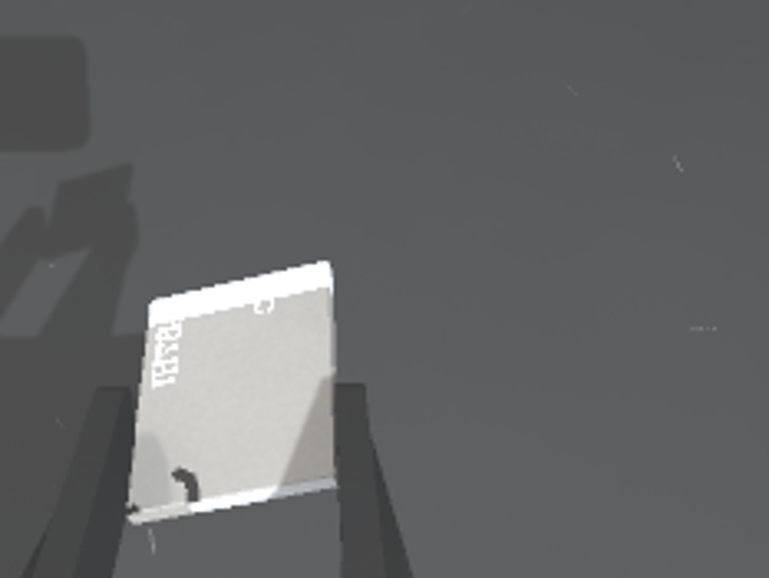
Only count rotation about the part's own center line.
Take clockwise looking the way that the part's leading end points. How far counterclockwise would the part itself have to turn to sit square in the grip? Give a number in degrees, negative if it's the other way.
-16
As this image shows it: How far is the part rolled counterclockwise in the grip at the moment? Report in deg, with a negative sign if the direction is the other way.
+16
